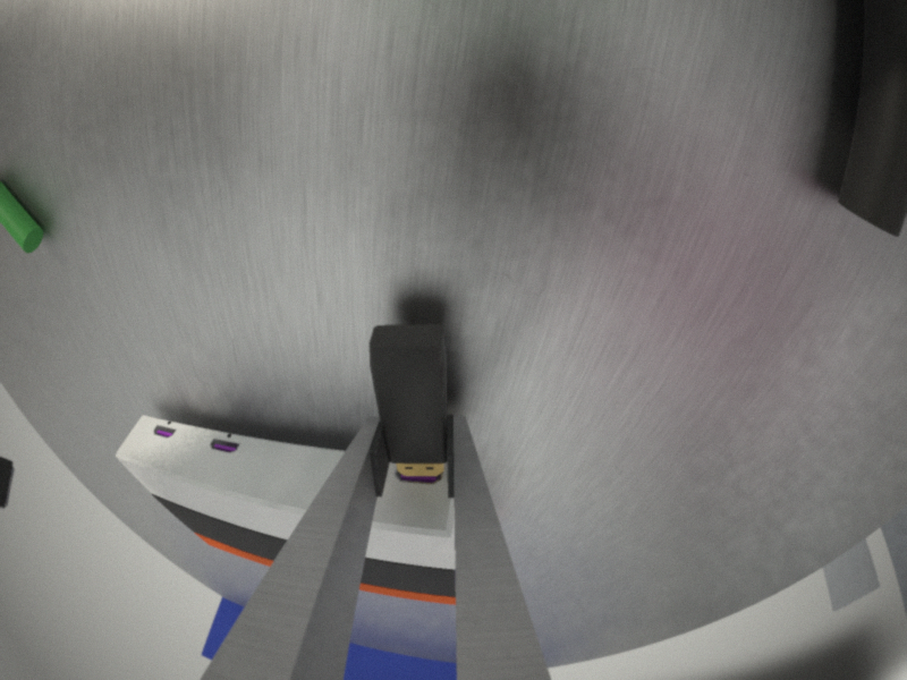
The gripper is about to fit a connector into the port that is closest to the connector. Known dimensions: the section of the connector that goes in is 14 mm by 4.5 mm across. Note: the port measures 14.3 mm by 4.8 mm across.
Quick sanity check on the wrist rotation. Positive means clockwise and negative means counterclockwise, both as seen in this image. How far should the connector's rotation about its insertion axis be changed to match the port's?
8.4°
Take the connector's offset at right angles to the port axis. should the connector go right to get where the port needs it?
no
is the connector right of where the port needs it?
yes
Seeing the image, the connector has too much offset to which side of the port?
The right
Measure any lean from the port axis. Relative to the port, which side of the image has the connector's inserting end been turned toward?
Left
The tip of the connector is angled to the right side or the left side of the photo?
It is angled to the left side.
